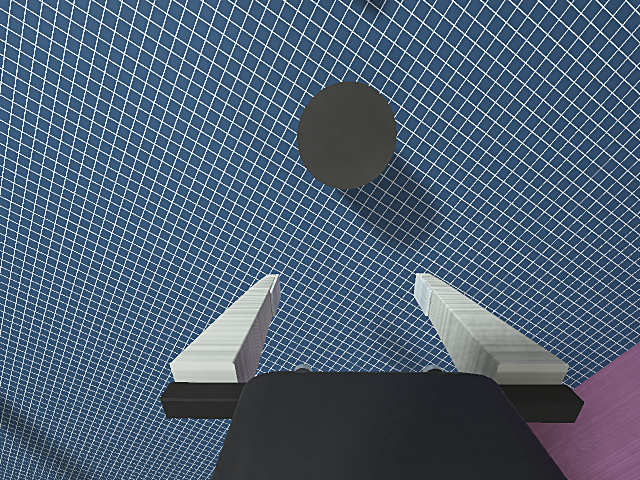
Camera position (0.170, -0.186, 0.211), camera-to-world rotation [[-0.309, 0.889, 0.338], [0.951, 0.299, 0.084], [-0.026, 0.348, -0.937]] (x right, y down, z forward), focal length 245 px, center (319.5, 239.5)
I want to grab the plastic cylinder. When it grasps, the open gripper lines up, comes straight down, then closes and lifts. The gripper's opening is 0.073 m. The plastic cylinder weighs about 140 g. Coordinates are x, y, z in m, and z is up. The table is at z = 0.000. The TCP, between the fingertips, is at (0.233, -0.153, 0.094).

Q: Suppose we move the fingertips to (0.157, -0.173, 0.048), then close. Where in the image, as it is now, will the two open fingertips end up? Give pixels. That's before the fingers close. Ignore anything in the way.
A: (292, 135) and (413, 132)

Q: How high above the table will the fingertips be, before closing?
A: 0.048 m

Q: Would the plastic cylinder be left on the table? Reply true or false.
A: false

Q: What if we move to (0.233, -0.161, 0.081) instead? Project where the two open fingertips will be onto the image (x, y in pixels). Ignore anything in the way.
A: (272, 269) and (395, 268)

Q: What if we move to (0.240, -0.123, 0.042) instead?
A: (327, 269) and (423, 268)
